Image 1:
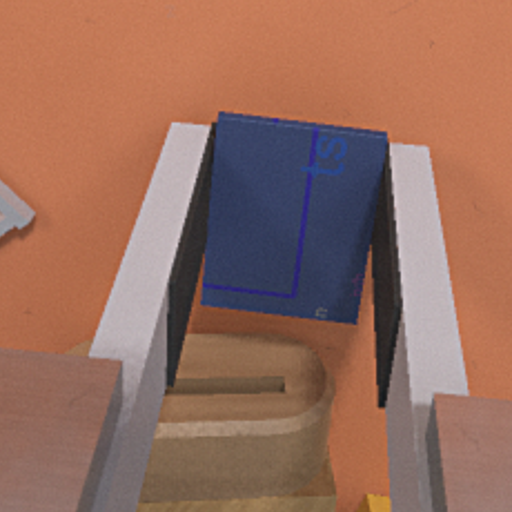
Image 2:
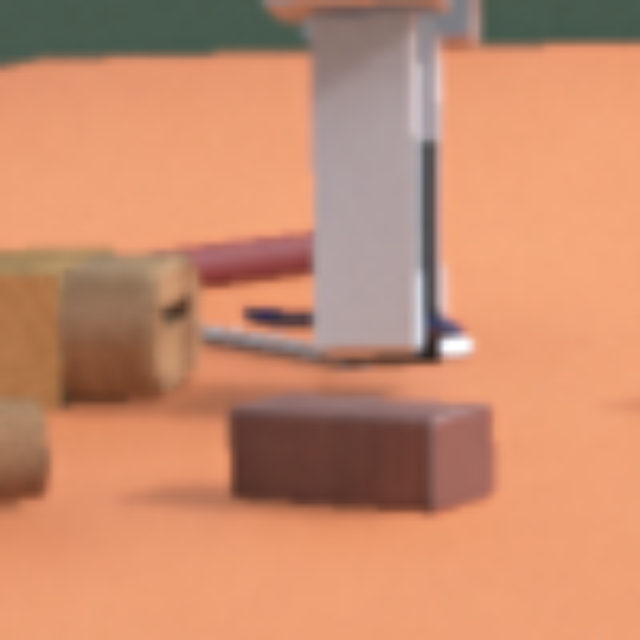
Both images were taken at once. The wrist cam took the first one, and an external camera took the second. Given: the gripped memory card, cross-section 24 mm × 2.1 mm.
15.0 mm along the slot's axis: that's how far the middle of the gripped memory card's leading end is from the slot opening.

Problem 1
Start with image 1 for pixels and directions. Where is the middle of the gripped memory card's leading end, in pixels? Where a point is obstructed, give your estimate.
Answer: (278, 311)

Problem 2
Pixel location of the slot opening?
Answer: (205, 386)

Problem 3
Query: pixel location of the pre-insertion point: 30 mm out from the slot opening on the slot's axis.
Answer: (214, 230)

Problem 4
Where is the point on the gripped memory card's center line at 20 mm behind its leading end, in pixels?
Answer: (293, 198)

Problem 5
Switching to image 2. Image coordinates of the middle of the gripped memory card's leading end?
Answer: (256, 317)

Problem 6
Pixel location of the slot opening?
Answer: (175, 312)

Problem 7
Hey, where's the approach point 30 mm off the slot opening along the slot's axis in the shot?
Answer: (358, 310)

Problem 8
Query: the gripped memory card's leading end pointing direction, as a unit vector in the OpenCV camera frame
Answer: [-0.95, -0.06, 0.30]

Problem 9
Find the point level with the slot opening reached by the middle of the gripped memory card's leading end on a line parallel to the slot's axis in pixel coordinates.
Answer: (164, 319)

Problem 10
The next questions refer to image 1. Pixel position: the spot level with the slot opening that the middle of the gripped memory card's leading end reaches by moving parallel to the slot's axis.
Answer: (271, 385)

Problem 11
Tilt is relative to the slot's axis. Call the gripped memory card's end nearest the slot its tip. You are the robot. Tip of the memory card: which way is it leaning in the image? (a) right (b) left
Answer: b

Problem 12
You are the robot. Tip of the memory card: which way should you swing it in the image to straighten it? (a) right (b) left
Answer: a

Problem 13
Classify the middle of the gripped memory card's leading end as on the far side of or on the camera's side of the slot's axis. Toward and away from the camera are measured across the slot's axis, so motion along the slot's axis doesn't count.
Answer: Far side

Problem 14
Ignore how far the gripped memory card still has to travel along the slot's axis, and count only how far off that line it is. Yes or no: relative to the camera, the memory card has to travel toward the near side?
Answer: Yes

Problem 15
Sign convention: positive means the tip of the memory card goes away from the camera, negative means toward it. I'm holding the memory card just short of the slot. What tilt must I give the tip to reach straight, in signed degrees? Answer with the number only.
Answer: 4

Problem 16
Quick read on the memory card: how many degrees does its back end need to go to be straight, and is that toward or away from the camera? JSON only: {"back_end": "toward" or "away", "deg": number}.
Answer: {"back_end": "toward", "deg": 4}

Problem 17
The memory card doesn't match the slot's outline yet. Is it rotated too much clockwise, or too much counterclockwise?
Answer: It's rotated too much clockwise.

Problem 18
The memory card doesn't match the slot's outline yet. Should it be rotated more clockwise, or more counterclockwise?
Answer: It should be rotated more counterclockwise.
